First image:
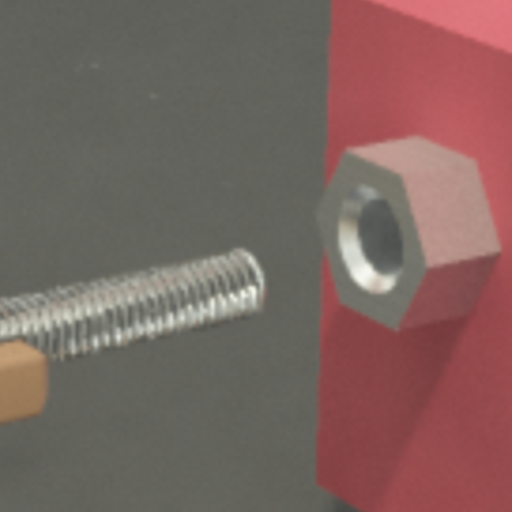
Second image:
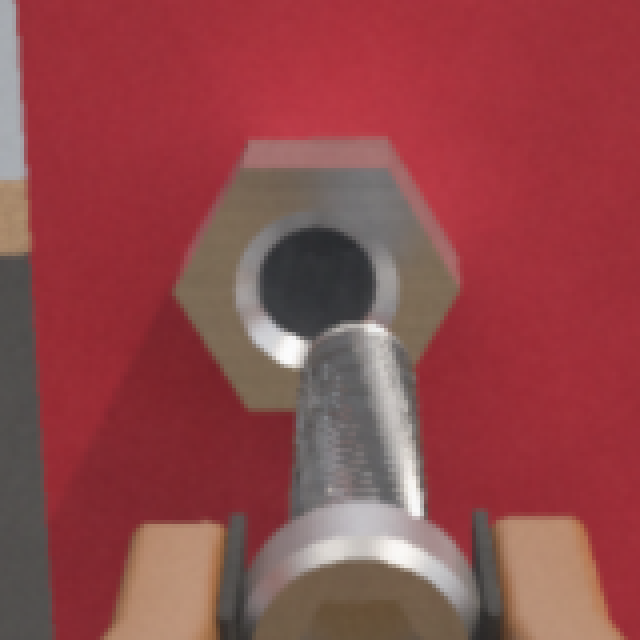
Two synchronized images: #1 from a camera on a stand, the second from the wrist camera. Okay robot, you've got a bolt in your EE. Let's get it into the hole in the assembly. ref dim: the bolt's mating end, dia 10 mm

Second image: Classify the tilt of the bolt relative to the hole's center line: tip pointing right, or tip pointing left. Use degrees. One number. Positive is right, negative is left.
-1
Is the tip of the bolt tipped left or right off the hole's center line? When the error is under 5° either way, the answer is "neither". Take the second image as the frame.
neither
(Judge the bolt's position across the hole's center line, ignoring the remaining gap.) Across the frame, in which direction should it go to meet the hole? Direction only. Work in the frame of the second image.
left
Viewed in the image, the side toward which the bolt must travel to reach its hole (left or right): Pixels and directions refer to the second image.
Left
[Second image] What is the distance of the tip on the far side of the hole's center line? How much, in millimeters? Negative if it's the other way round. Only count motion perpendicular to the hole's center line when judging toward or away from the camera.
+0.5
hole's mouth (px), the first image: x=370, y=239
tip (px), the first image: x=245, y=283
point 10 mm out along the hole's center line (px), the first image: x=314, y=251
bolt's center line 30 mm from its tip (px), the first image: x=65, y=322
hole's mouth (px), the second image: x=316, y=290
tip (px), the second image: x=357, y=376
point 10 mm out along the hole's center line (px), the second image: x=313, y=319
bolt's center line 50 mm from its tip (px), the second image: x=359, y=604
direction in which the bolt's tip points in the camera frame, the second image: [-0.01, -0.33, 0.94]
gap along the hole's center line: 24.8 mm
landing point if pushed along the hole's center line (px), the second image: x=360, y=299
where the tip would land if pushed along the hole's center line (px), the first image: x=387, y=254
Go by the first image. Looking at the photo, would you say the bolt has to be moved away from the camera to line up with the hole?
Yes
